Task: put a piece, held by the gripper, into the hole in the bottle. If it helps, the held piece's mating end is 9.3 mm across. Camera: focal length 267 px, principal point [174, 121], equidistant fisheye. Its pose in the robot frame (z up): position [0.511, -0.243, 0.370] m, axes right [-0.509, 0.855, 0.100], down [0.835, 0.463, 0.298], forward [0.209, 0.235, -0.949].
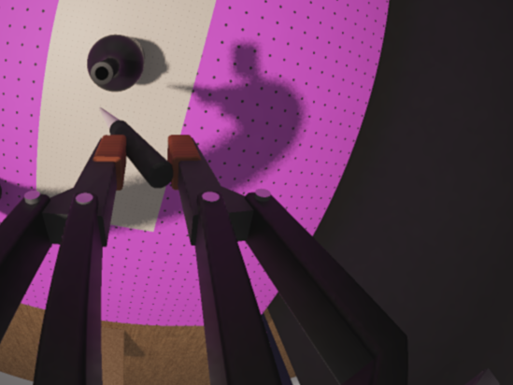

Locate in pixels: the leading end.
[100, 108]
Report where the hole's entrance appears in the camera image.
[101, 73]
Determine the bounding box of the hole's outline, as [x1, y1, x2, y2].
[94, 66, 108, 80]
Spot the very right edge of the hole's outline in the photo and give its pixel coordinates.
[108, 73]
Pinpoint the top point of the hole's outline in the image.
[101, 66]
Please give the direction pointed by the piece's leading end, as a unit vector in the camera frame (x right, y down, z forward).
[-0.46, -0.28, 0.84]
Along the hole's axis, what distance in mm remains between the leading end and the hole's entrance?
Can't tell exactly when looking along the axis: probably 11 to 32 mm. A look from the side would help.
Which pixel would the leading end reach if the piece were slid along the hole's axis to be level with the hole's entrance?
[104, 102]
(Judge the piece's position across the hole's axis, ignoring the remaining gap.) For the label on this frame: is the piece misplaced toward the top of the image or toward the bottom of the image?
Bottom
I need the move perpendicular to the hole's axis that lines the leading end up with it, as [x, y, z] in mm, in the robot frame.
[-19.0, -11.9, 0.0]
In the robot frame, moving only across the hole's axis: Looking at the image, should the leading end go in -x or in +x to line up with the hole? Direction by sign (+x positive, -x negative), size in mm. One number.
-19.0
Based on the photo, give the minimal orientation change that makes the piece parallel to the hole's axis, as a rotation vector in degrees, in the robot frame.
[19, 10, 0]
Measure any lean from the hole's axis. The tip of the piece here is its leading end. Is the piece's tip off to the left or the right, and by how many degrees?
The left, 22°
